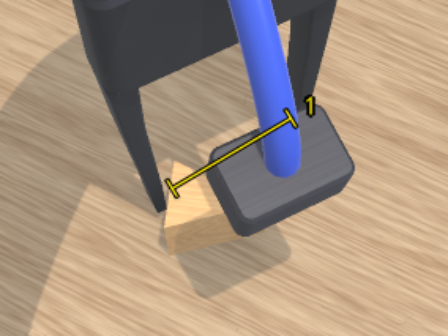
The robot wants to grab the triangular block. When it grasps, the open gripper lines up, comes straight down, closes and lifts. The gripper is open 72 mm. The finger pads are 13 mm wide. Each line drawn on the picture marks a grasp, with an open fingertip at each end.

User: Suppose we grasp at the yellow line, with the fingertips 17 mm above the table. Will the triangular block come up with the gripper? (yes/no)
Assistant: no
